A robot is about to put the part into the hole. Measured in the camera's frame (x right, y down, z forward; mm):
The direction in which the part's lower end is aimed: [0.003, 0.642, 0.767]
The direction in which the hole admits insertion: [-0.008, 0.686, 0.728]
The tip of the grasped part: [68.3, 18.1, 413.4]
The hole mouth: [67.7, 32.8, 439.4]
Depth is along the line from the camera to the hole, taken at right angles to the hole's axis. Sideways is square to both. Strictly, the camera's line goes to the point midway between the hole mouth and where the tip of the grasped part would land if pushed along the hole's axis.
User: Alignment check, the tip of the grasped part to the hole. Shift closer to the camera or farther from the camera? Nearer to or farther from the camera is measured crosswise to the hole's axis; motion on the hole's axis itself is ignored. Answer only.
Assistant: farther
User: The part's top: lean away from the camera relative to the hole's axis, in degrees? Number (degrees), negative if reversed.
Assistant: -3
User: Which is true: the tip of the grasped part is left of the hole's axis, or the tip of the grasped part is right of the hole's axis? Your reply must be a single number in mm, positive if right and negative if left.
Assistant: +2.1
